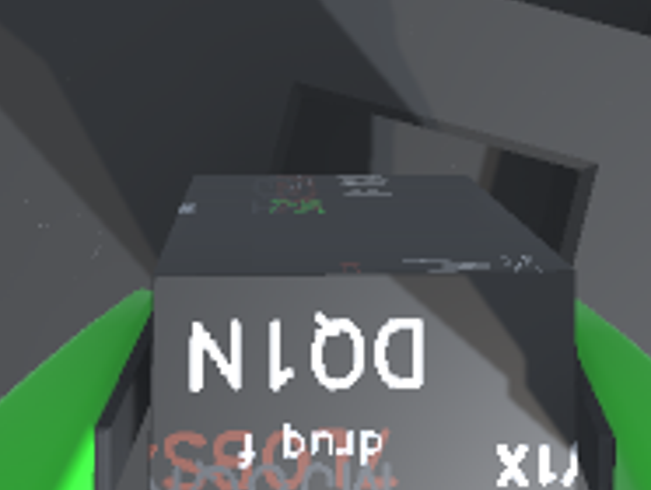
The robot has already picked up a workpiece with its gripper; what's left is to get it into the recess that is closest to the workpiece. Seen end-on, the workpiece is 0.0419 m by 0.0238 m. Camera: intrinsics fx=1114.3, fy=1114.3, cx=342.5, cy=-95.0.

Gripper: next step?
Tilt the workpiece's back end 3 degrees left and 2 degrees down in the image, pivoting on its leading end. Twist it 15 degrees clockwise, as seen from its back end. Move the workpiece 14.1 mm right and 4.0 mm up in the image. Then push it straight in.
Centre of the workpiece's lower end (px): (330, 253)
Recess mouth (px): (420, 220)
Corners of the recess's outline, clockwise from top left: (302, 96), (583, 172), (539, 345), (255, 269)
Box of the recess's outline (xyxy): [255, 96, 583, 345]
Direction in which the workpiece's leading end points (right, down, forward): [-0.07, 0.08, 0.99]
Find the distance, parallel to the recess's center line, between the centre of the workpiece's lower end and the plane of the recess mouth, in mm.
Hard to tell from nearly end-on: about 0 to 17 mm. A side view would help.
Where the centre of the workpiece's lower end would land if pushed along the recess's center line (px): (330, 247)
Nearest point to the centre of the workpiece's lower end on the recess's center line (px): (422, 227)
